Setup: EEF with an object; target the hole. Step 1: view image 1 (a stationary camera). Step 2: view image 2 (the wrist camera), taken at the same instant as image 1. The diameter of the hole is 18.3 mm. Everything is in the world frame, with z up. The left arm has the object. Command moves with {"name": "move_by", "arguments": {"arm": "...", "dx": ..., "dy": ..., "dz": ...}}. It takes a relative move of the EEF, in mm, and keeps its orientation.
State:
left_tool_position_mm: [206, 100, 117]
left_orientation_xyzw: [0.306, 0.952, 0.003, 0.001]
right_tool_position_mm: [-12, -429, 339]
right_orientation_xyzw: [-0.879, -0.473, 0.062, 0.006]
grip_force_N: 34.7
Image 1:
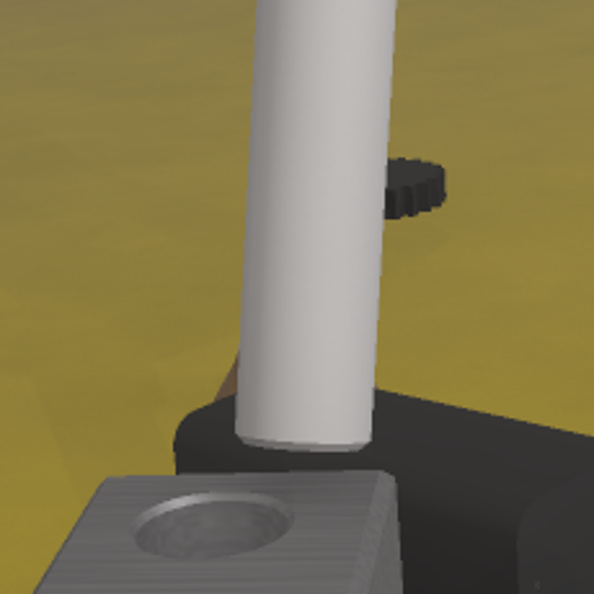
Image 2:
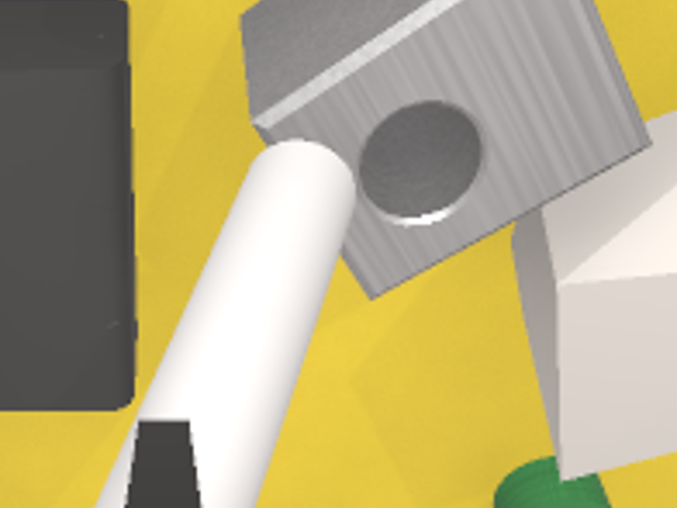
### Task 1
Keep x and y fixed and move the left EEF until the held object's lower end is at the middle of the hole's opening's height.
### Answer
{"name": "move_by", "arguments": {"arm": "left", "dx": 0, "dy": 0, "dz": -4}}

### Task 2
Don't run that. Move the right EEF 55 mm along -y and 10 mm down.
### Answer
{"name": "move_by", "arguments": {"arm": "right", "dx": 0, "dy": -55, "dz": -10}}
